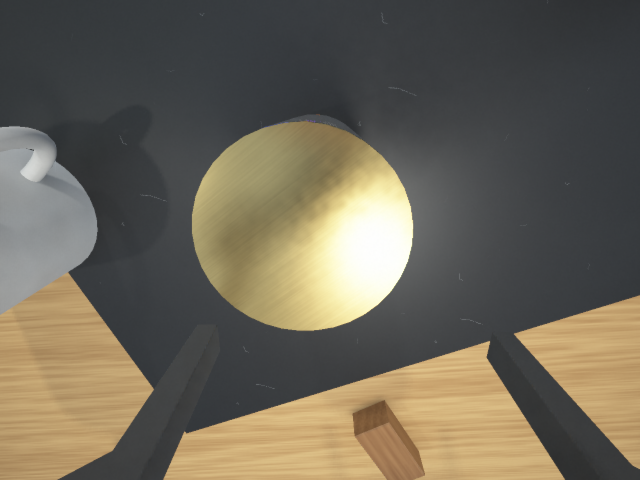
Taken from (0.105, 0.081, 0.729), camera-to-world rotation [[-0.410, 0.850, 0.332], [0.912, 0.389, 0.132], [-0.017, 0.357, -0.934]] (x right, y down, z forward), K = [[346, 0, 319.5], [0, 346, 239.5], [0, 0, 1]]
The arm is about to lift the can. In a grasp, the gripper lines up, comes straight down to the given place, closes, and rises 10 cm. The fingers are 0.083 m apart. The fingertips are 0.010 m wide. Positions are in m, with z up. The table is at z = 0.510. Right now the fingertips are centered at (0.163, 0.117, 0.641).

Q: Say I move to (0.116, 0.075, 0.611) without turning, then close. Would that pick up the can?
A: No

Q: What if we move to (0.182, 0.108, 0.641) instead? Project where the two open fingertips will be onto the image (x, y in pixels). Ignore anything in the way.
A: (173, 374) and (430, 381)

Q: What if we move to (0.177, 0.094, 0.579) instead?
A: (202, 263) and (375, 267)

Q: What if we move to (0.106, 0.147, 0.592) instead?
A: (372, 181) and (583, 186)

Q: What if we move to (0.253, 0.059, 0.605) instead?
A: (63, 393) and (240, 397)

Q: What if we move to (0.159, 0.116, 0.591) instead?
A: (253, 261) and (443, 265)

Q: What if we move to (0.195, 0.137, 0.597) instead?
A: (266, 347) and (445, 352)

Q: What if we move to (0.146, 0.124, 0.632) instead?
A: (264, 290) and (526, 297)

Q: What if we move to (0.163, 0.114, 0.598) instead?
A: (241, 273) and (438, 277)
